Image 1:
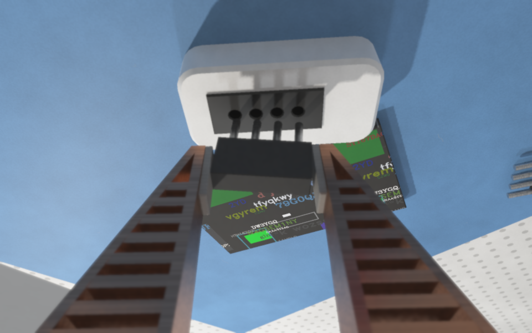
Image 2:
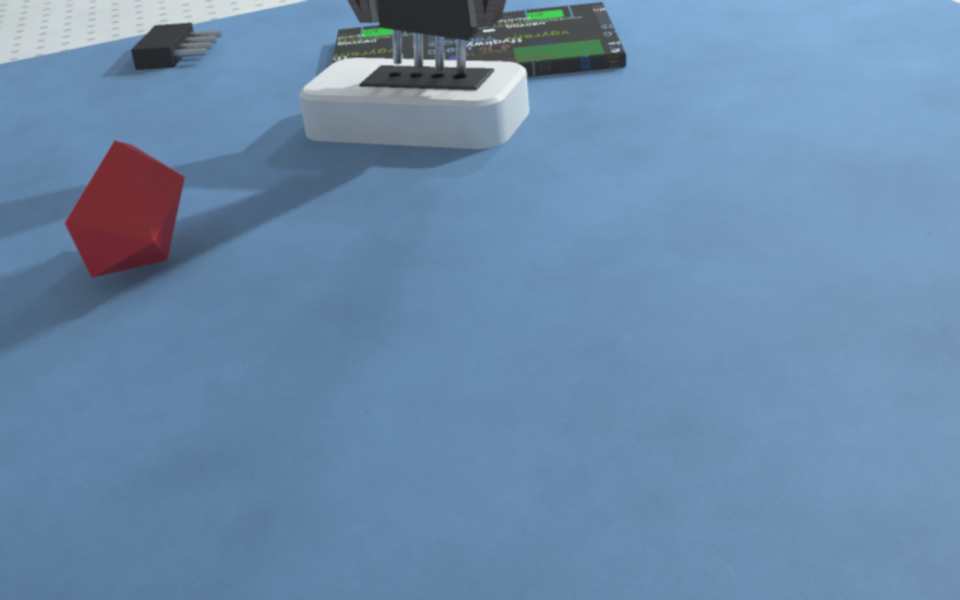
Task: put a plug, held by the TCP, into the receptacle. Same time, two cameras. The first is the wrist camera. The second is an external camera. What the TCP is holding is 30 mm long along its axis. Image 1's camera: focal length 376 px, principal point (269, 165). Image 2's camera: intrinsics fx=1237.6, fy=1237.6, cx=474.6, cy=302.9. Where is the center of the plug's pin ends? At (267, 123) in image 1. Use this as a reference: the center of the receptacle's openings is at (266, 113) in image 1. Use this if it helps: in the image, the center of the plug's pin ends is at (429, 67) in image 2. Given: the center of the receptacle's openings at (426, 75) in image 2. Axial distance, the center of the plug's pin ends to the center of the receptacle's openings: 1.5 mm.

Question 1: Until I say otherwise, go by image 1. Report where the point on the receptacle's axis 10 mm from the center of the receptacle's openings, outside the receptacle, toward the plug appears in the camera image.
(267, 131)
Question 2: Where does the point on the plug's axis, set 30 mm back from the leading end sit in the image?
(260, 183)
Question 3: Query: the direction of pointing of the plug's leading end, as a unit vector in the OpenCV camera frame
[0.07, -0.74, 0.67]
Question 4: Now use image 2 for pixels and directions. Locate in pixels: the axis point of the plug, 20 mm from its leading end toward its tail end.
(428, 11)
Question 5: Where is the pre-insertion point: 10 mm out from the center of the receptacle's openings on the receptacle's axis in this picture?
(423, 47)
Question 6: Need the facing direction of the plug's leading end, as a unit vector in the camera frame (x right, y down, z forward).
[0.00, 0.85, 0.52]
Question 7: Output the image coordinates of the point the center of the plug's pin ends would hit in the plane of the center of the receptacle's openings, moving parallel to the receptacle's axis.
(429, 71)
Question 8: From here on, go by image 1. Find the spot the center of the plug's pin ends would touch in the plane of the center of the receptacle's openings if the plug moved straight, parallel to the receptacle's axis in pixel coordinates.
(267, 120)
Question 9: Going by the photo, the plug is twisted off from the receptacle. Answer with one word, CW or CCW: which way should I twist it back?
CCW
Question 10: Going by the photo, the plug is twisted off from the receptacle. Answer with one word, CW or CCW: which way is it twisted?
CW
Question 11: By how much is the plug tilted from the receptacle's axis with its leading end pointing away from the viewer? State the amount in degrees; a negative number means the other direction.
-1
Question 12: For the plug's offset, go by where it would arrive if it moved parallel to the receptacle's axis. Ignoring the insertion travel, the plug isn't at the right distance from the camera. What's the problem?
It's too far from the camera.
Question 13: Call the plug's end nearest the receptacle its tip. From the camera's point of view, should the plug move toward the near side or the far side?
Toward the near side.
